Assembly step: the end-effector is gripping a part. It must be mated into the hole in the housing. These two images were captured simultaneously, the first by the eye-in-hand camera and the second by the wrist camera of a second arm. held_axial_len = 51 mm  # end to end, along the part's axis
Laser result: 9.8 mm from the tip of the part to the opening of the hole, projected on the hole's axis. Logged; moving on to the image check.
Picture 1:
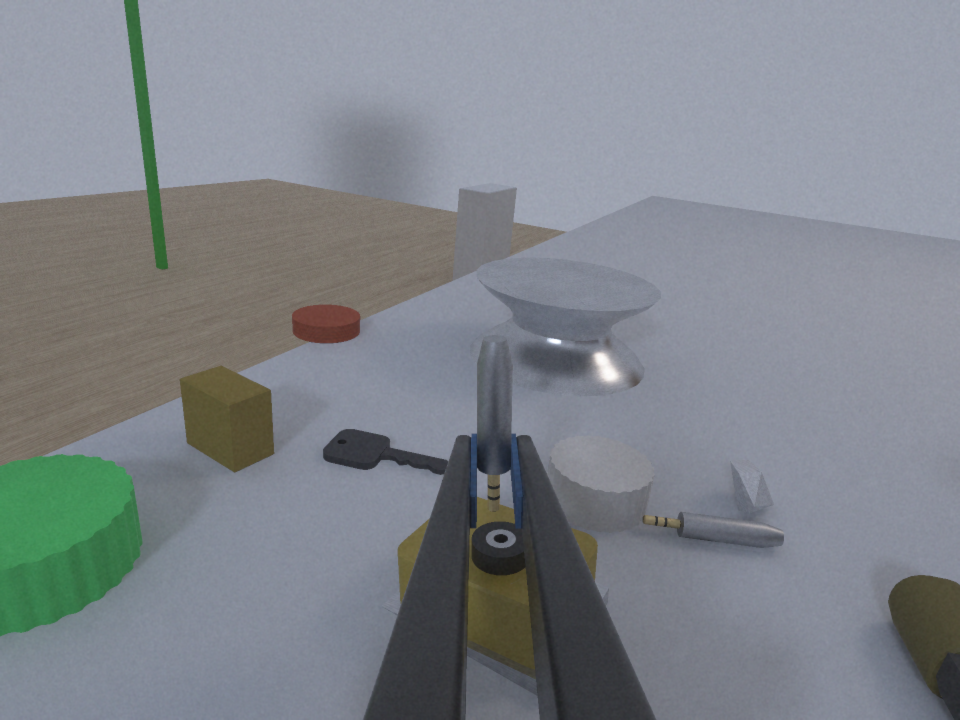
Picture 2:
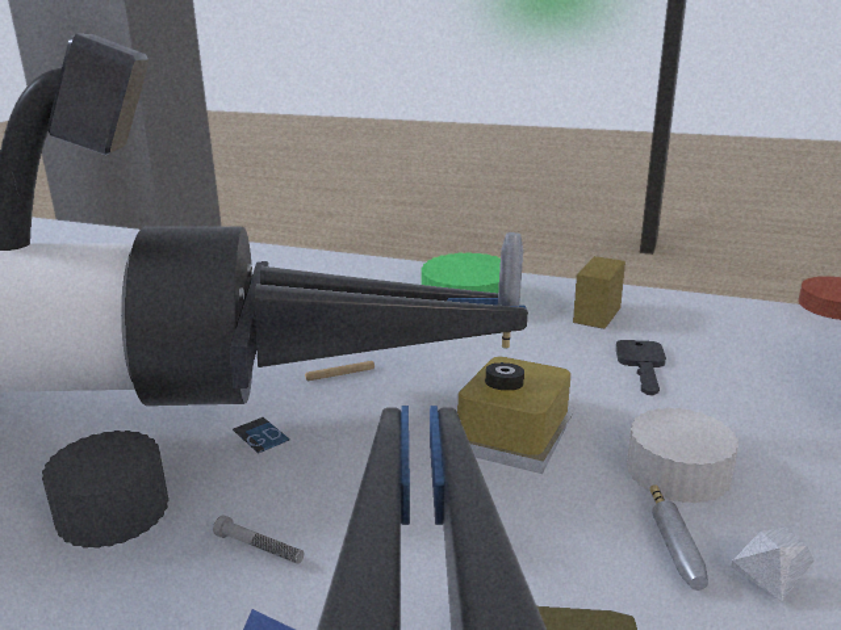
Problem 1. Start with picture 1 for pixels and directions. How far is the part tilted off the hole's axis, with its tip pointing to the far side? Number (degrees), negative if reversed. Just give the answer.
0
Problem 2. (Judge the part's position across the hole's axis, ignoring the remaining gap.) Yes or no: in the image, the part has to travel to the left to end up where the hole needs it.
No
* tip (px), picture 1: [493, 509]
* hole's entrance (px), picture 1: [500, 538]
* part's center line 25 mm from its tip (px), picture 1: [494, 430]
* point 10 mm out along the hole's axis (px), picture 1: [501, 509]
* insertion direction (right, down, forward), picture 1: [0.00, 0.94, 0.34]
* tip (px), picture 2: [505, 347]
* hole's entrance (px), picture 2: [505, 370]
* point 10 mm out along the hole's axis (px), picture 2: [506, 349]
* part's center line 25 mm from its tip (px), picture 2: [509, 293]
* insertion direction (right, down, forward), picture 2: [-0.02, 0.94, 0.33]
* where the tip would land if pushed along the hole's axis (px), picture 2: [504, 368]
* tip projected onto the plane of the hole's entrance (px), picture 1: [493, 538]
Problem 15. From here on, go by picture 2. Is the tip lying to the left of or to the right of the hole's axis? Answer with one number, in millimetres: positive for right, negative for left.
-1
